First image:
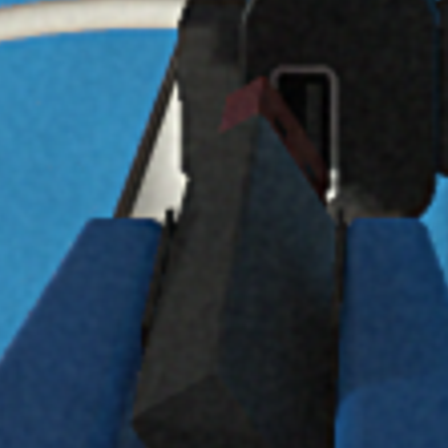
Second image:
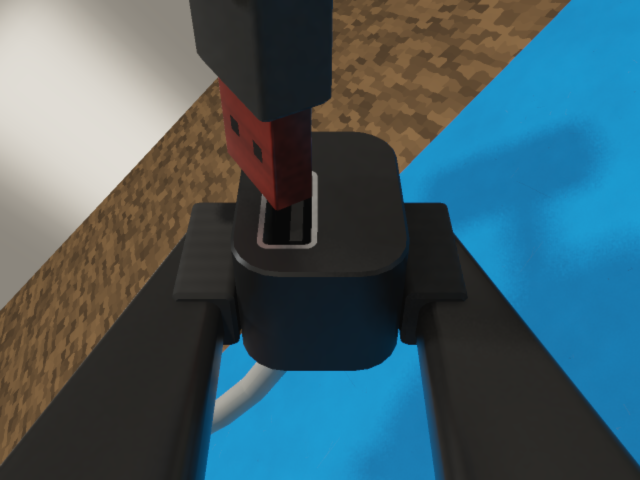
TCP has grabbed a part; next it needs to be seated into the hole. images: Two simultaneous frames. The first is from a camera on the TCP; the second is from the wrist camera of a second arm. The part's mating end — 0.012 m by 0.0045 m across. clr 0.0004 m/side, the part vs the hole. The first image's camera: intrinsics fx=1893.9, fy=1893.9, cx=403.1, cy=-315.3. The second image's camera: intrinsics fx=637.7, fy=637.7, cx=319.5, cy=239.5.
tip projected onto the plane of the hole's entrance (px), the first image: (281,120)
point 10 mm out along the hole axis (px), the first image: (298,177)
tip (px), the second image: (268,174)
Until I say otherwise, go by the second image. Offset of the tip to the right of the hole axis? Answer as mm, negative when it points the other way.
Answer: -2.1
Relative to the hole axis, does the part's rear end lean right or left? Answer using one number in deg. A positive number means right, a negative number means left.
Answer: -0.3
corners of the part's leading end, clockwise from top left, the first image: (225,96), (265,73), (331,172), (292,194)
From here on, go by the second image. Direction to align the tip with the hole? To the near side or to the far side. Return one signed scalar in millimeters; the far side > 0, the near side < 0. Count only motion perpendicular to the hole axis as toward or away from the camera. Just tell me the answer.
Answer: -1.6
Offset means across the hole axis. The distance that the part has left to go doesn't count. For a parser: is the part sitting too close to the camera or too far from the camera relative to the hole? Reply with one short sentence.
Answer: It is too far from the camera.
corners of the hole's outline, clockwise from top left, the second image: (269,173), (312,173), (311,245), (262,245)
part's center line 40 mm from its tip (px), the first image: (244,372)
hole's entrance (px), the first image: (303,134)
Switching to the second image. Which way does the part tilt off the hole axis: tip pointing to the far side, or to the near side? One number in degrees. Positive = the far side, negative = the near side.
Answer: 2.7
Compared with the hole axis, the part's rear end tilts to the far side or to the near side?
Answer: near side
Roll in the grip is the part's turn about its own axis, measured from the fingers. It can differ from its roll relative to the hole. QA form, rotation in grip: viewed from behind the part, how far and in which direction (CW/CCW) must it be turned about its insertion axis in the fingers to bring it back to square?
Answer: 31.2° CW
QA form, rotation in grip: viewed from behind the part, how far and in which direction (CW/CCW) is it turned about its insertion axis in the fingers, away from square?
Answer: 31.2° CCW
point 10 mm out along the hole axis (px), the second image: (285,131)
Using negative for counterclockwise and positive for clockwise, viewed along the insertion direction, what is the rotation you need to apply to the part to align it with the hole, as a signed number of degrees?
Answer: +31.2°
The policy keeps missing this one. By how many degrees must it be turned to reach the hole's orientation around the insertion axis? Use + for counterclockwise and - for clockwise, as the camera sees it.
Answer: -31.2°
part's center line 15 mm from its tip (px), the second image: (259,49)
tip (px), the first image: (278,134)
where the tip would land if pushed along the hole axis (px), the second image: (270,199)
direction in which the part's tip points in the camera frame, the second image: [0.00, 0.71, 0.70]
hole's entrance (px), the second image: (288,207)
